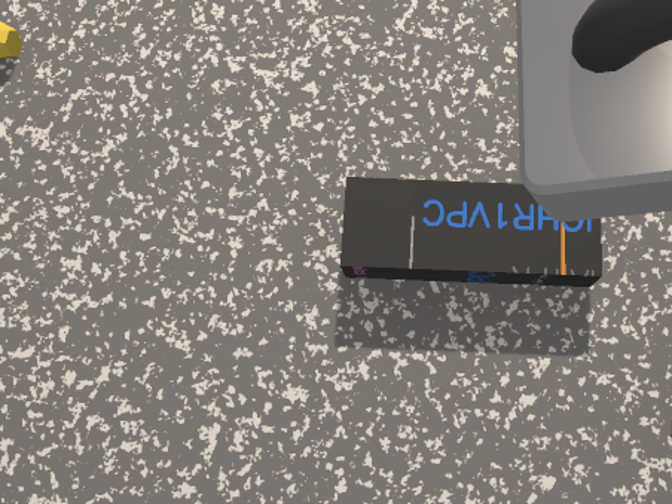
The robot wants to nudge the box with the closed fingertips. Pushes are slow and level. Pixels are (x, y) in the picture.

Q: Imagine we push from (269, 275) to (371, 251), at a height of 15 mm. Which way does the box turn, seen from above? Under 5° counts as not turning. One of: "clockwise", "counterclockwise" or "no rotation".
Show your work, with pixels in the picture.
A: In the picture, it goes mostly right.
The center of mass is at (470, 233). Projected to the push's height, it's at (471, 229).
The push's line passes through the center of mass.
Pushing right, through the center of mass, slides it with almost no turn.
Answer: no rotation
